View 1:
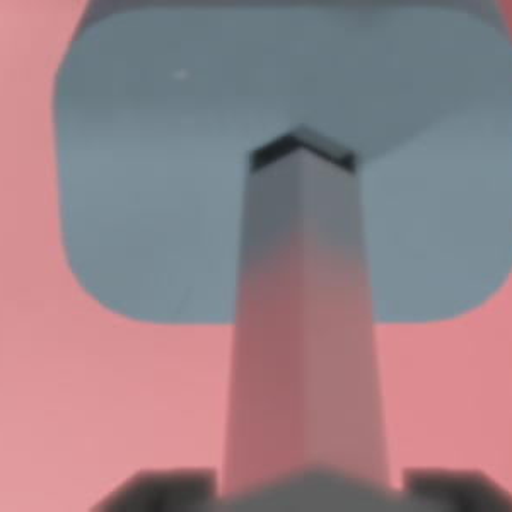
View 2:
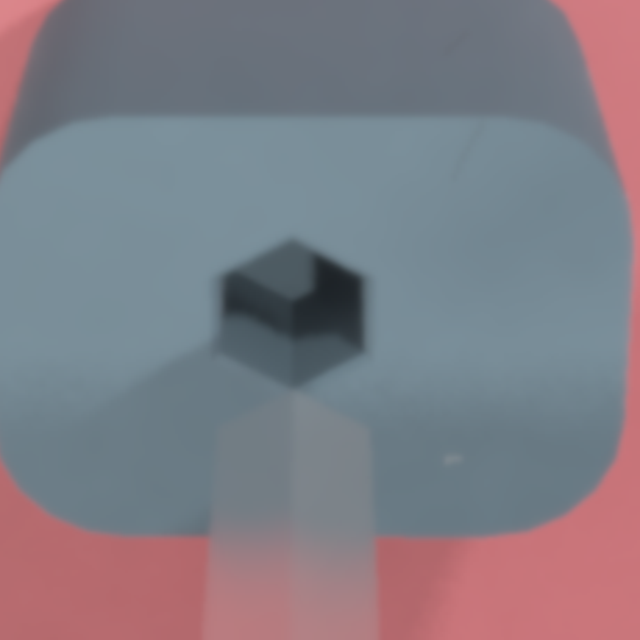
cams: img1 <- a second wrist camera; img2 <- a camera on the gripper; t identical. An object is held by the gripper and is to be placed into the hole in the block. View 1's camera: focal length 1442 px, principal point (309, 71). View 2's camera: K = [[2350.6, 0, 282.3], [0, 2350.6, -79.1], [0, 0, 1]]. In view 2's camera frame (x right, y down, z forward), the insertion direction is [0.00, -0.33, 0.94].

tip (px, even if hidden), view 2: (293, 460)
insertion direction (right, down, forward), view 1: [0.00, -0.35, 0.94]
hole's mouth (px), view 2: (292, 319)
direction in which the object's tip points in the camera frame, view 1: [-0.01, -0.35, 0.94]
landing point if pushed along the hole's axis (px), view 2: (293, 365)
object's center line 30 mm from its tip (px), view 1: (305, 480)
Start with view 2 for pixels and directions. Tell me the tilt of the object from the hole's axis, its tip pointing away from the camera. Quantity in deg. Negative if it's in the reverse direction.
0
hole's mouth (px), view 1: (302, 183)
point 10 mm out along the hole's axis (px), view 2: (292, 418)
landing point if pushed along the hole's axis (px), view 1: (301, 148)
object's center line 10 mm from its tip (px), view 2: (292, 578)
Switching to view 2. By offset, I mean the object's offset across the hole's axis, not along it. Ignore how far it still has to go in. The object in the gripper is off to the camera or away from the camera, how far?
Away from the camera, 3 mm.
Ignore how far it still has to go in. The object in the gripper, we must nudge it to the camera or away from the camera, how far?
To the camera, 3 mm.
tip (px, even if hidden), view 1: (301, 204)
